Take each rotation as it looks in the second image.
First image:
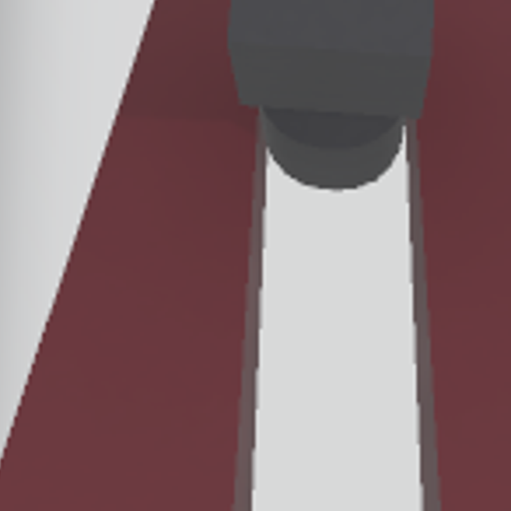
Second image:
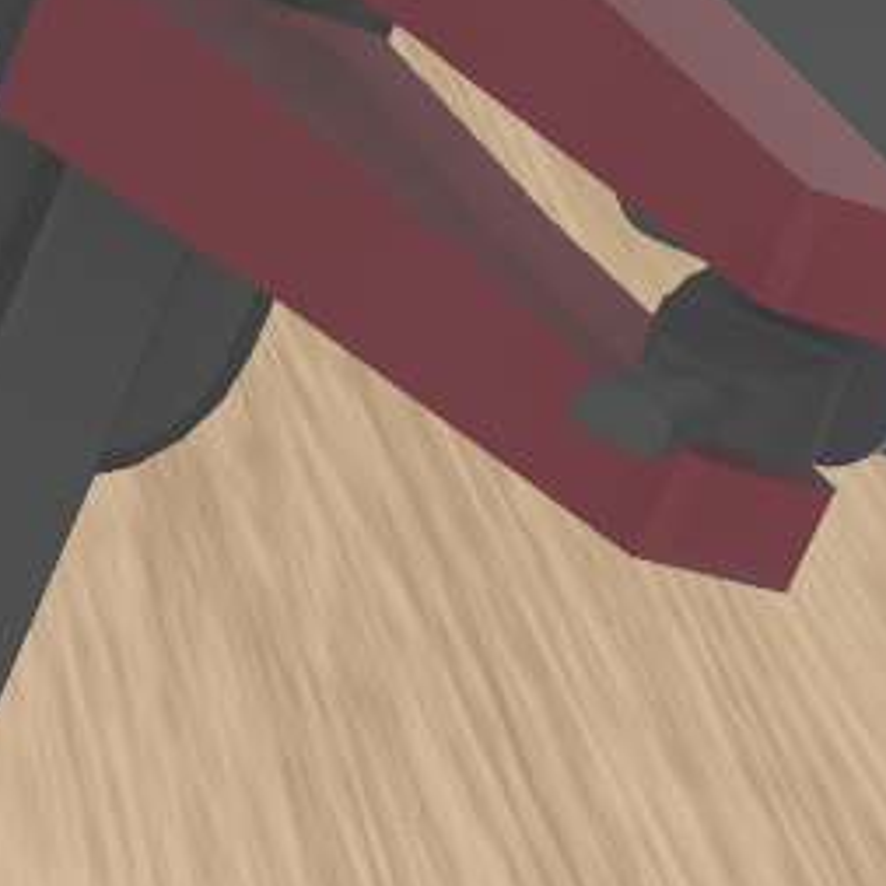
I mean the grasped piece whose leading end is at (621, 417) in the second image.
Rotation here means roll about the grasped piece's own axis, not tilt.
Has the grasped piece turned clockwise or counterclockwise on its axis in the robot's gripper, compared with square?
counterclockwise
